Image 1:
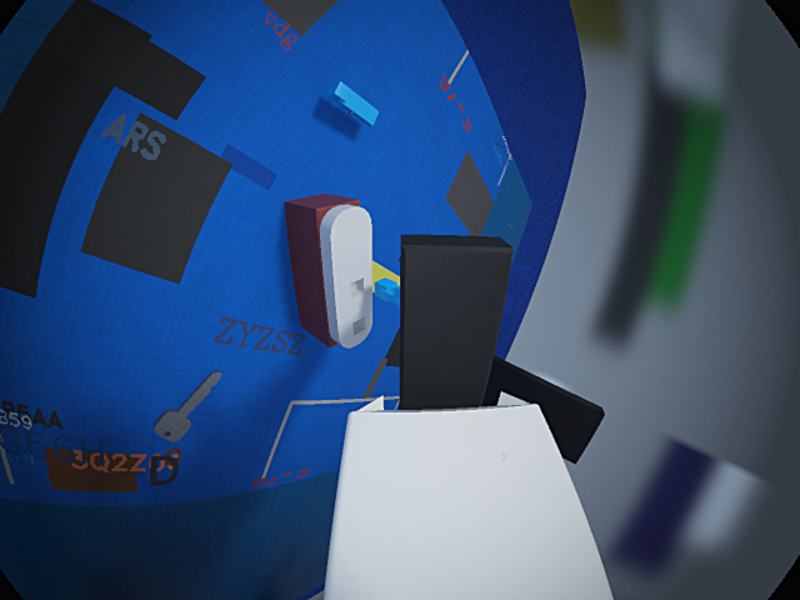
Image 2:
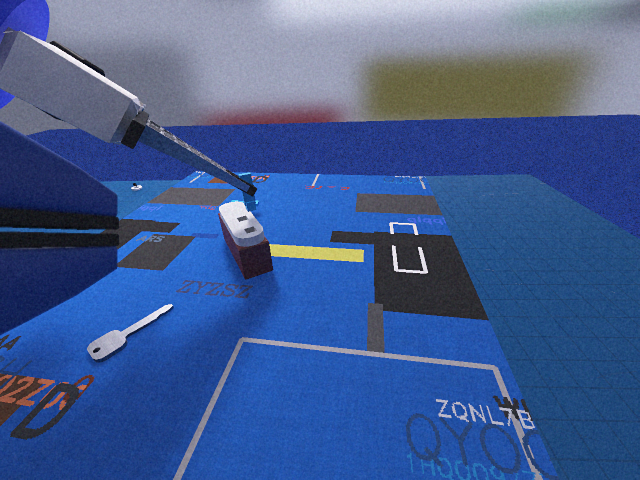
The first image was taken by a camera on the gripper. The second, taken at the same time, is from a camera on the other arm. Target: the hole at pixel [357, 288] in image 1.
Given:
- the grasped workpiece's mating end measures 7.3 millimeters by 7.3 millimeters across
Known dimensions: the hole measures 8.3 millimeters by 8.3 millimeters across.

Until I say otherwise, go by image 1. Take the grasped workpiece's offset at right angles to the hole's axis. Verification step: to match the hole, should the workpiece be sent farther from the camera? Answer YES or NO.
NO
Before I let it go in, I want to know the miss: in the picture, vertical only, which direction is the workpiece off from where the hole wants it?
Up
